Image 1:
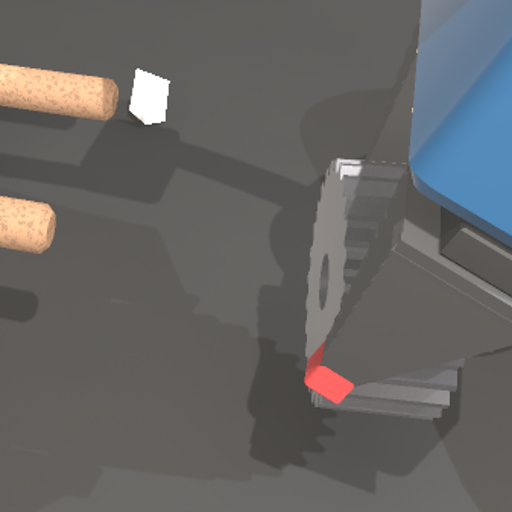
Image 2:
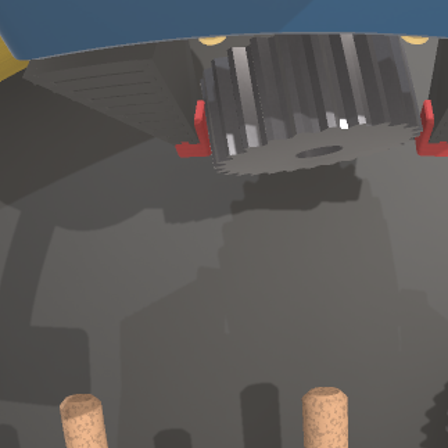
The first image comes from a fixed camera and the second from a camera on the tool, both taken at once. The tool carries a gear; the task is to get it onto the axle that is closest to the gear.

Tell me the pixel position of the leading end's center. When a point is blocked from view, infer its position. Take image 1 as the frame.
x=324, y=281
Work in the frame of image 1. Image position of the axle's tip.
x=50, y=230
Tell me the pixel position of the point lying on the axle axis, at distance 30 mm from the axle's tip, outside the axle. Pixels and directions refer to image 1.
x=177, y=252
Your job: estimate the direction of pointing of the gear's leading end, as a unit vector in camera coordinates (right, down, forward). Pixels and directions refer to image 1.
[-0.98, -0.08, 0.17]
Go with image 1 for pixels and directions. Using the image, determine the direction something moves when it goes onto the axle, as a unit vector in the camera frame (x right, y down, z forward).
[-0.95, -0.16, 0.28]
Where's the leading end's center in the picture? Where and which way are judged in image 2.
x=319, y=152
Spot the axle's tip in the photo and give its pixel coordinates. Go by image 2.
x=324, y=391
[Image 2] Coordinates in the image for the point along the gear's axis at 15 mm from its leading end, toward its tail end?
x=308, y=97
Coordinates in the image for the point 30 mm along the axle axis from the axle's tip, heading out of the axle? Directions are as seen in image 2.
x=320, y=278
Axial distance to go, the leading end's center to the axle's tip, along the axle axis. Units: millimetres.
63 mm
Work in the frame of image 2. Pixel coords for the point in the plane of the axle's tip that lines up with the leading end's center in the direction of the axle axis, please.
x=328, y=390
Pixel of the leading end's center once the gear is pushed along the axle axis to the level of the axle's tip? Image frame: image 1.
x=49, y=233
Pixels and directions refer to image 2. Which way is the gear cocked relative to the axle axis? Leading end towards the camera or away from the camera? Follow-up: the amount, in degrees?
1 degree away
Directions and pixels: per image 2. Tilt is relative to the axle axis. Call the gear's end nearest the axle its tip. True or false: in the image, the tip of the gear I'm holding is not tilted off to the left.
True
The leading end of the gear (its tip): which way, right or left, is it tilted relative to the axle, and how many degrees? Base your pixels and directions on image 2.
Right, 8°
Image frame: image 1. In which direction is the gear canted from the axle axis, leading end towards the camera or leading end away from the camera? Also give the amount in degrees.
6 degrees towards
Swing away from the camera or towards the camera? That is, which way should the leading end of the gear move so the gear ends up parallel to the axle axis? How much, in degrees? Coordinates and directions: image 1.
6 degrees away
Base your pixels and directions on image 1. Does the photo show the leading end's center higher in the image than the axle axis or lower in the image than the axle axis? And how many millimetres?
1 mm lower
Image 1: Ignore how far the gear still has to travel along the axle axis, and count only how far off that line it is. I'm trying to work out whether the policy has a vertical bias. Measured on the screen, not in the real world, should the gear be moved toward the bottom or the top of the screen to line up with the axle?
Top
